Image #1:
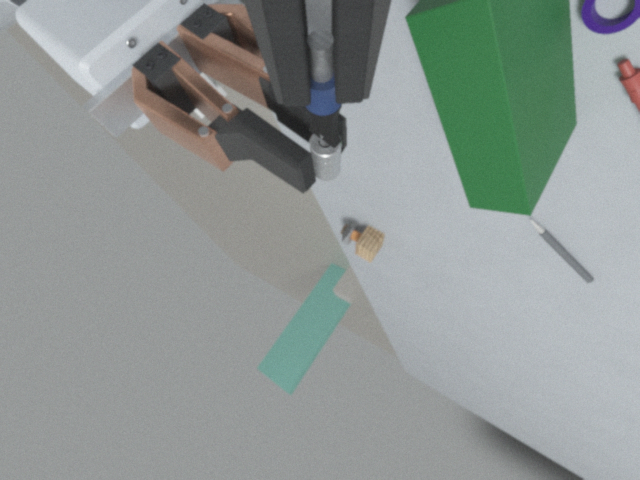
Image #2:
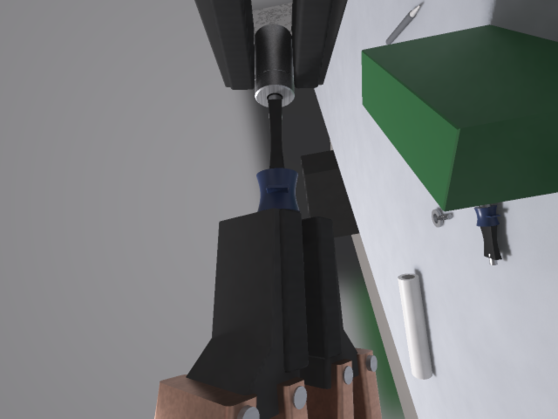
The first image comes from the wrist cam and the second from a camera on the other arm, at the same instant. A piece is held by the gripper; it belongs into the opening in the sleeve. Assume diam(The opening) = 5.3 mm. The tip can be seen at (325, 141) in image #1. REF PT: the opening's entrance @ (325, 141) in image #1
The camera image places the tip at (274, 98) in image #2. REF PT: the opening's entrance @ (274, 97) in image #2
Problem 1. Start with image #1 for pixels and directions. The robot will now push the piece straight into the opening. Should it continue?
Yes. It's lined up and straight, so push it straight in.
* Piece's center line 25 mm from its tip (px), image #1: (323, 104)
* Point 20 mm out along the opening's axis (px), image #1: (323, 112)
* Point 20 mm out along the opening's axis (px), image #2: (276, 151)
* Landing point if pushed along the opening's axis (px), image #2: (274, 97)
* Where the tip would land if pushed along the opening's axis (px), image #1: (325, 141)
